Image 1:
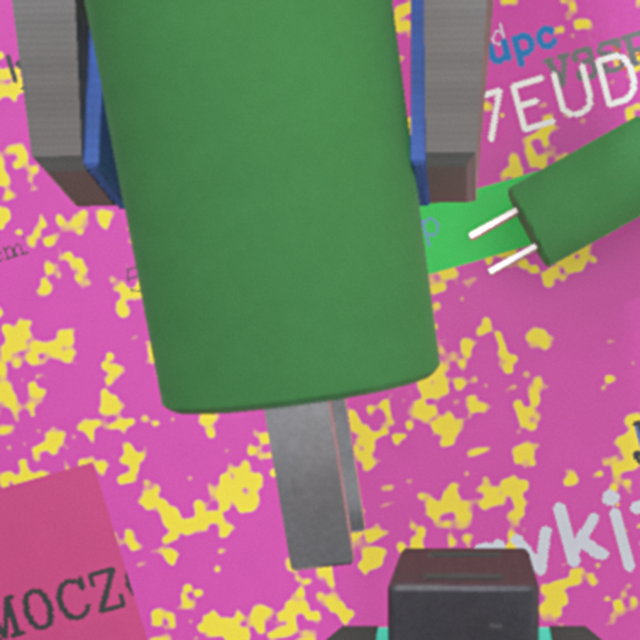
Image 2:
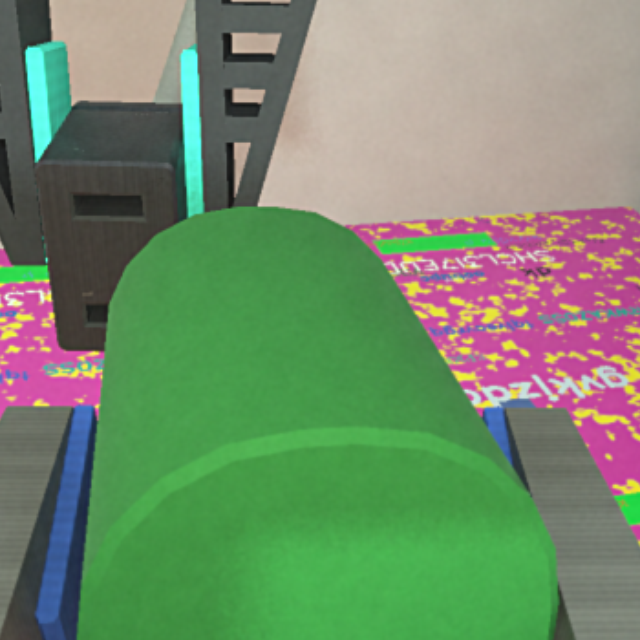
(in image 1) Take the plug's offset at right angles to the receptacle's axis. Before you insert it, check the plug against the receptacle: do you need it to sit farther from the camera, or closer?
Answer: Closer

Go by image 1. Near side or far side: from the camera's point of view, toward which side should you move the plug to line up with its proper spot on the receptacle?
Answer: Near side

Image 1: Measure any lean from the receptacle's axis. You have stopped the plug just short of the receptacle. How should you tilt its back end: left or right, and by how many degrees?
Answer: Right, 8°

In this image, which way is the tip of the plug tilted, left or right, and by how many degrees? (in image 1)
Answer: Right, 8 degrees

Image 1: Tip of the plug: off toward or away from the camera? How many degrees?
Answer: Away, 6°

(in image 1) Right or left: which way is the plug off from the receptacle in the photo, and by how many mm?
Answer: Left, 13.9 mm
